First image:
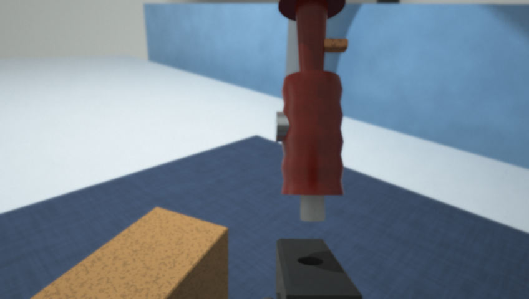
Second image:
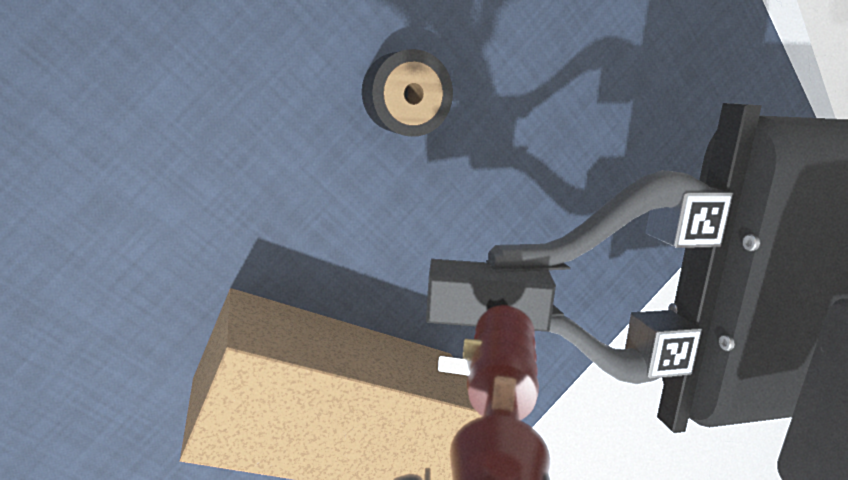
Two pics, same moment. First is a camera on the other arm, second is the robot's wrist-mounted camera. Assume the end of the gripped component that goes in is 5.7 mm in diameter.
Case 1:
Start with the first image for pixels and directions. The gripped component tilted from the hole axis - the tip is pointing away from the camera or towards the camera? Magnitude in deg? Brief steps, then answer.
If it were straight, the gripped component would be seen about 78° from end-on
It's seen about 84° from end-on
Its rear end leans 84 - 78 = 6° away from the camera, so its tip points towards the camera
So: towards, 6°
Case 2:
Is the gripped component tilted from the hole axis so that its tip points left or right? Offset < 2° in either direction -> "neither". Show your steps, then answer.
Tip at (312, 220)
50 mm back along its center line: (311, 15)
If it were straight, that would be at (315, 4)
The difference has a component of 4.1 px left
At about 4.22 px/mm, that's 4.1 / 4.22 = 1.0 mm
Its rear end leans asin(1.0 / 50) = 1° that way, so its tip points right
So: neither
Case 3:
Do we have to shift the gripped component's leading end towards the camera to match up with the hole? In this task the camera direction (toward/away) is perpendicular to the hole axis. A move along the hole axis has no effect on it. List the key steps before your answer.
The first image: tip at (312, 220), hole at (310, 260)
The second image: tip at (505, 322), hole at (497, 306)
Let g be the gap along the axis, d the offset away from the first image's camera, and s the offset to the right in the first image
s ≈ 0.4 mm
In the first image it looks 8.9 mm out along the axis: 0.95 g + 0.32 d = 8.9
In the second image it looks 1.4 mm across the axis (right is positive): -0.91 d + 0.41 s = 1.4
Solving: g = 9.8 mm, d = -1.4 mm
So: no
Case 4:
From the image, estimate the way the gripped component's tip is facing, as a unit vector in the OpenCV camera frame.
[-0.01, 0.99, -0.11]
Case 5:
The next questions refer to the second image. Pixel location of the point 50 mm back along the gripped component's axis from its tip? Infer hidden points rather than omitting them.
(499, 448)
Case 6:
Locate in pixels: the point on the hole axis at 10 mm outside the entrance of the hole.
(500, 322)
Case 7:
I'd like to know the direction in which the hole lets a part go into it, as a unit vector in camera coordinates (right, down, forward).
[0.06, -0.29, 0.96]
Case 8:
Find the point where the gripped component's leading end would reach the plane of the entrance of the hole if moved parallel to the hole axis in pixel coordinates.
(501, 306)
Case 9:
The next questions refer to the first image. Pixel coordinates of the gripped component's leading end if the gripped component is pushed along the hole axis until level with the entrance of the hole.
(311, 262)
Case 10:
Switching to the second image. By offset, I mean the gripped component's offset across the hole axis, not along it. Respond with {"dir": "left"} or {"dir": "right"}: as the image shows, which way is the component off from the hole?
{"dir": "right"}
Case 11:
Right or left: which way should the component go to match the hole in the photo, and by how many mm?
Left, 1.4 mm
